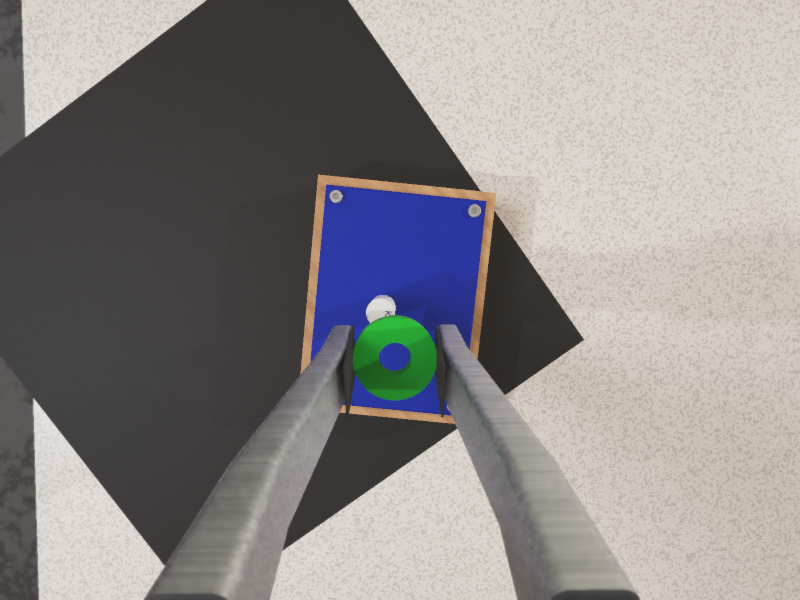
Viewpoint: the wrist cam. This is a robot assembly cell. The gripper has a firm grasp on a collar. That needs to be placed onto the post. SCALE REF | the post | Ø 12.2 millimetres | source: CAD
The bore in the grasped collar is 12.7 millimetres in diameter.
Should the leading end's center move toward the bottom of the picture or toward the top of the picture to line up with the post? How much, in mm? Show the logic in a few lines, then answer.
Leading end at [394, 355], post at [380, 312]
Gap along the axis ≈ 11.0 mm
Pushed straight on, it lands at [394, 350]
Its miss has a component of 37.5 px toward the bottom of the picture
Scale that way ≈ 2.36 px/mm
Offset = 37.5 / 2.36 = 15.9 mm
So: Up, 15.9 mm

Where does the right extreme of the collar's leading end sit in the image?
[434, 354]

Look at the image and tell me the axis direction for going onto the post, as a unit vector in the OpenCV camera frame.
[0.00, -0.06, 1.00]

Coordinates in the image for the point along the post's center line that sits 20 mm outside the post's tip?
[378, 317]

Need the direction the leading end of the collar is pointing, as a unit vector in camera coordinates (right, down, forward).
[-0.04, -0.08, 1.00]

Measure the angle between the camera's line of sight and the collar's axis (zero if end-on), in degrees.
12°

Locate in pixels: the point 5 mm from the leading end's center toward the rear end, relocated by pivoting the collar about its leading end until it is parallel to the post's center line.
[394, 357]

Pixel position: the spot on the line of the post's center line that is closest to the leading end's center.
[379, 315]

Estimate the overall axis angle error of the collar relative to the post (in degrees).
2°
